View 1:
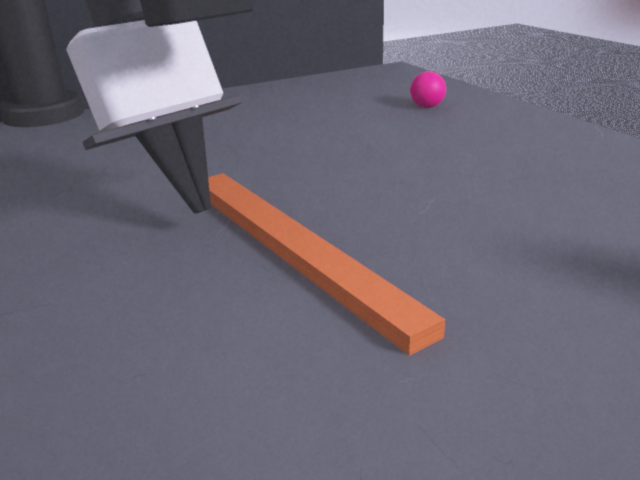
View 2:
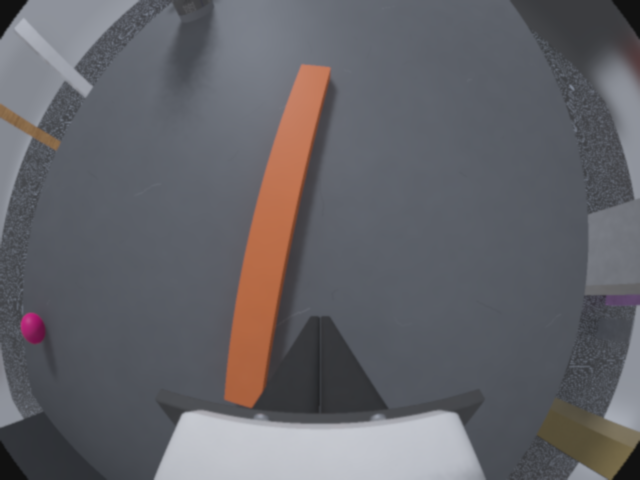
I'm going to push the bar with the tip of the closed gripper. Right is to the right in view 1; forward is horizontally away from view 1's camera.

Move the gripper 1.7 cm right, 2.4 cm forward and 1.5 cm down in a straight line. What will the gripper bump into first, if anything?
The bar
